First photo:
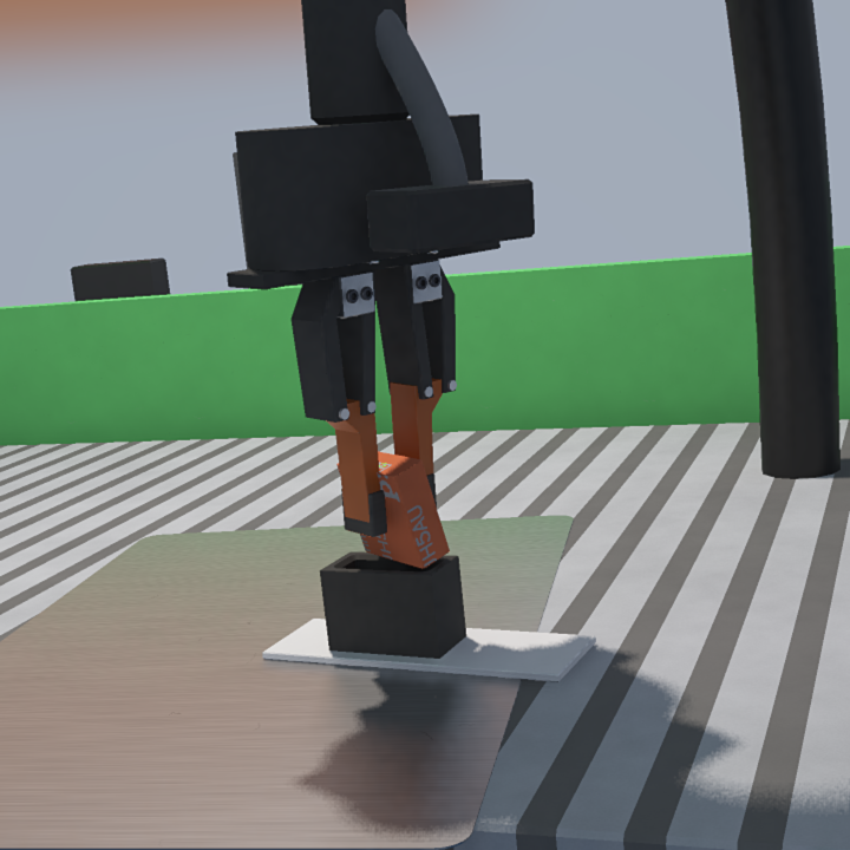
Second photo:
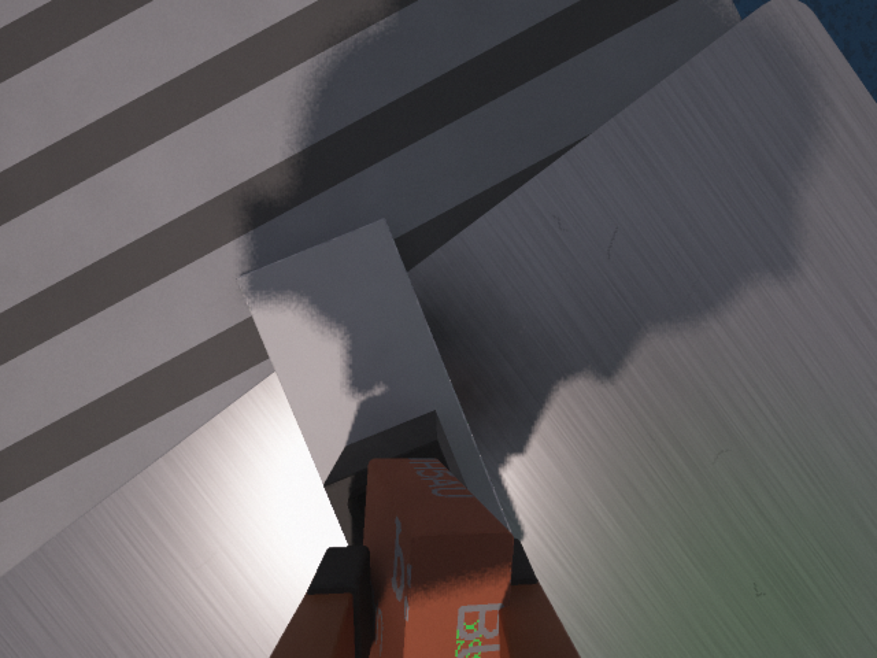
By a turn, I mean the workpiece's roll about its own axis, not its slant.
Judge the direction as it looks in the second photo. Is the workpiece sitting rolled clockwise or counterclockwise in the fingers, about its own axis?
Clockwise
